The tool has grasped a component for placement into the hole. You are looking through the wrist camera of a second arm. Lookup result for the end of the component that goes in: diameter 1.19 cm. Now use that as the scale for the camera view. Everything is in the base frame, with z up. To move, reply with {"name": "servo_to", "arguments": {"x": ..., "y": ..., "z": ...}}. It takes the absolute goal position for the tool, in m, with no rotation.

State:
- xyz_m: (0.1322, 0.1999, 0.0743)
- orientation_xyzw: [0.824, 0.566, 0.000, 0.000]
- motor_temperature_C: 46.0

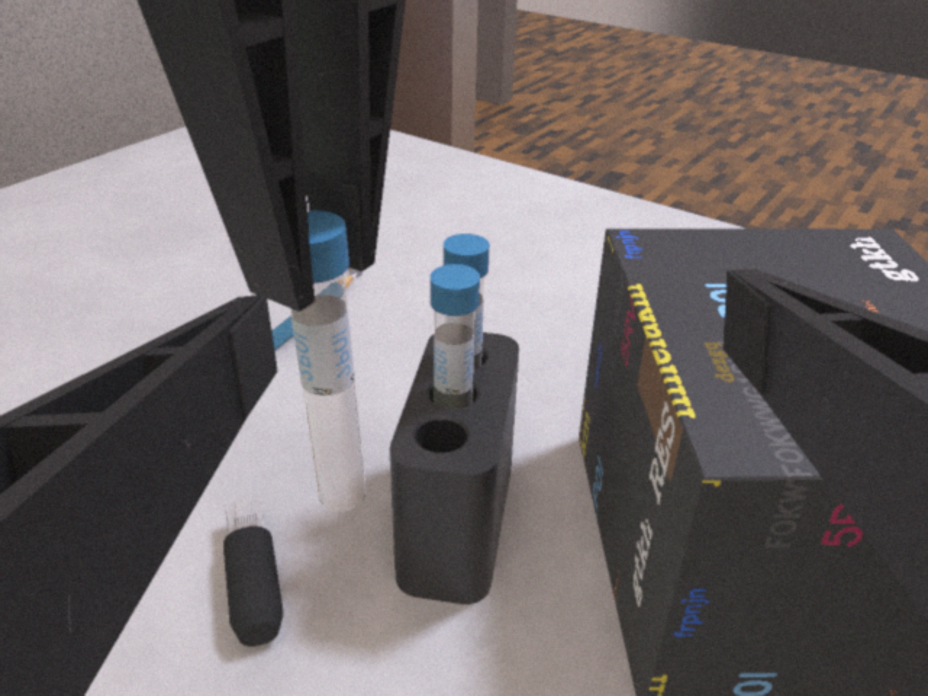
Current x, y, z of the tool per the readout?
(0.1322, 0.1999, 0.0743)

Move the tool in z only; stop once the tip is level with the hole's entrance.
{"name": "servo_to", "arguments": {"x": 0.1322, "y": 0.1999, "z": 0.0650}}
